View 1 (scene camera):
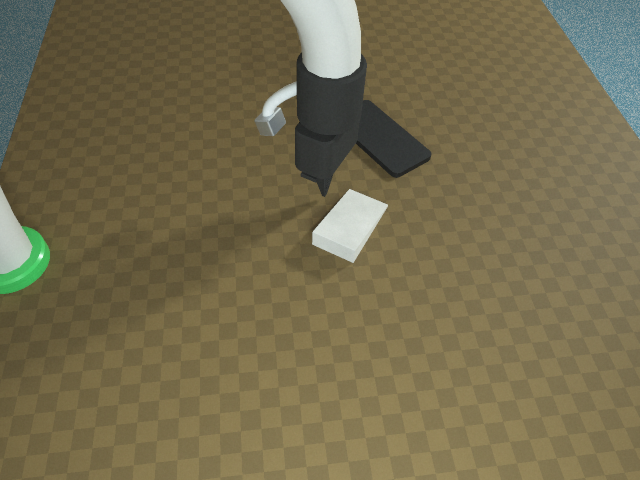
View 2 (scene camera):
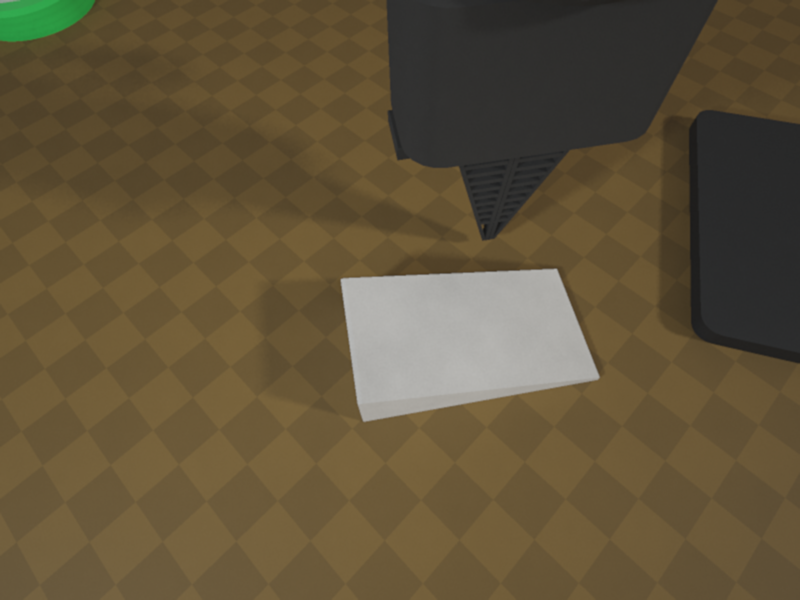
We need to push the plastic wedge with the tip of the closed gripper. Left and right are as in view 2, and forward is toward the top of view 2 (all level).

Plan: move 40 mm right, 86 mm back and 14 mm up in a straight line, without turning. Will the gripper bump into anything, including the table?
No
